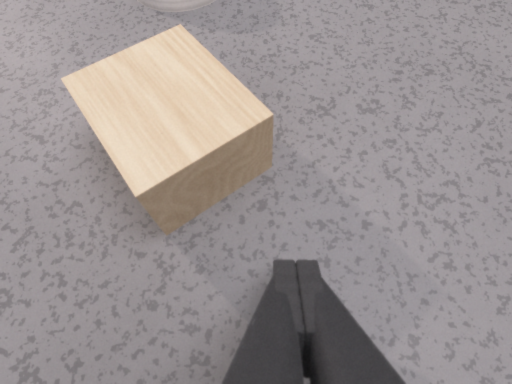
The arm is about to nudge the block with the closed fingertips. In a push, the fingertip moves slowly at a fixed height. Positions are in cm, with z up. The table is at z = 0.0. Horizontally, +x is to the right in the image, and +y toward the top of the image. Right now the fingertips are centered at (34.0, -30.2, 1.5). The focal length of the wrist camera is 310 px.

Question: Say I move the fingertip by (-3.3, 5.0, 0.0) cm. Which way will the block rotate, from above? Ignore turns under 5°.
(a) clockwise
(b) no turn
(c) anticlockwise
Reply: b
